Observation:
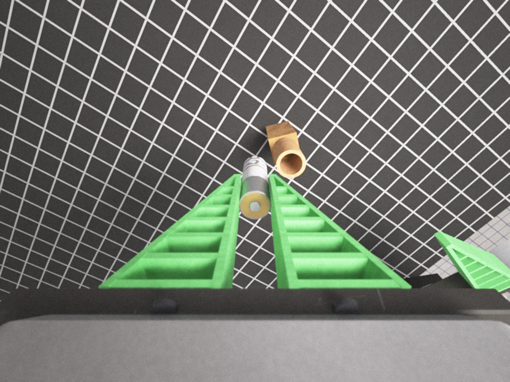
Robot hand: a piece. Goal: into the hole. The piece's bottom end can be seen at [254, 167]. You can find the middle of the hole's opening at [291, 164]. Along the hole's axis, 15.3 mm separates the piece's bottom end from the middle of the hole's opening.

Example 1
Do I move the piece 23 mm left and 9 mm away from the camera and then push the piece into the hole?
Not yet. That move goes the wrong way. Move the piece 23 mm right and 9 mm away from the camera. Then slide it straight in.
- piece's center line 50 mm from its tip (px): [254, 205]
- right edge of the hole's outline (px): [302, 161]
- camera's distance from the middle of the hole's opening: 17.0 cm
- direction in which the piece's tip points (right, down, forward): [0.00, -0.43, 0.90]
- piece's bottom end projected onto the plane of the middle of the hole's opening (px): [254, 159]
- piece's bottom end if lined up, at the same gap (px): [294, 172]
